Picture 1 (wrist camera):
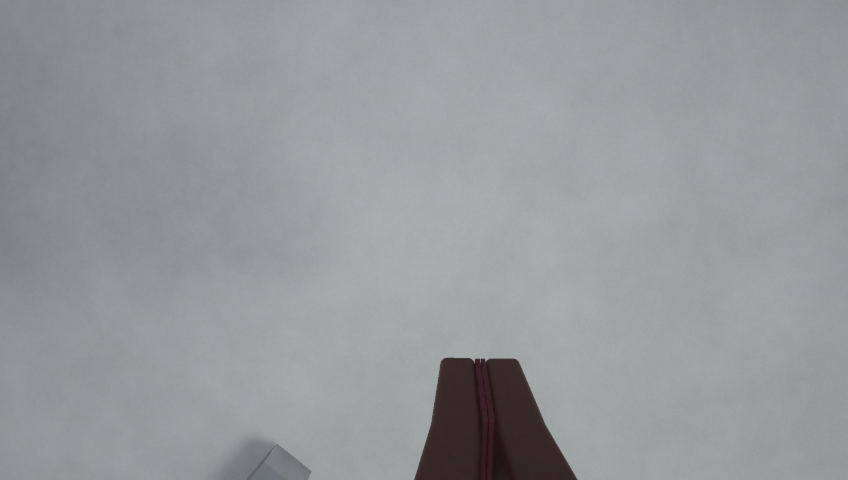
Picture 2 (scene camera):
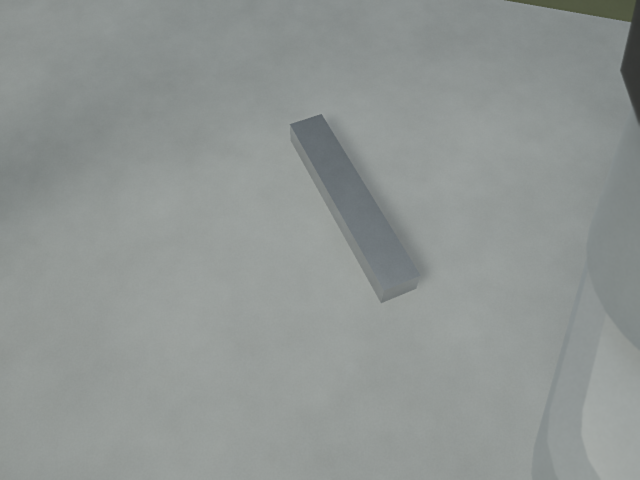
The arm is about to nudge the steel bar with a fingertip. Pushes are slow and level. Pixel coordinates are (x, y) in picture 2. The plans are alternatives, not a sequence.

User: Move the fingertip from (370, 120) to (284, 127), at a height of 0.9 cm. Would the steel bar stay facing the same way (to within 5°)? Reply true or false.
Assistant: false

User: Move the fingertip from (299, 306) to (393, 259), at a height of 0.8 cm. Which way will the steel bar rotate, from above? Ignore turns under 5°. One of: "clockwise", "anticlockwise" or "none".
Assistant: anticlockwise

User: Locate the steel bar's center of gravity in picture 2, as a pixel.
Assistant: (348, 201)

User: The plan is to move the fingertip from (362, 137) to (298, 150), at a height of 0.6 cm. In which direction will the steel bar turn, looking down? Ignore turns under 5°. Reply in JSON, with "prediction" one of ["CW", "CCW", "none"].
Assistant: {"prediction": "CCW"}

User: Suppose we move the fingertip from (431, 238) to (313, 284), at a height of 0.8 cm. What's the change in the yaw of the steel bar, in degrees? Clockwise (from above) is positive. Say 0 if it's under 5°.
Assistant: 44

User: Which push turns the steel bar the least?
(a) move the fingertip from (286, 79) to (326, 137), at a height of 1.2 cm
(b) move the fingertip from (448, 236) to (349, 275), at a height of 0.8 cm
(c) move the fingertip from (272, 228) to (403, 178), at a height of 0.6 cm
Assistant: (a)

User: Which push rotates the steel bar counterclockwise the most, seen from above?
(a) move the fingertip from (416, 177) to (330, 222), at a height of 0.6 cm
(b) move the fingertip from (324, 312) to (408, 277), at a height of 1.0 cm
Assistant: (b)
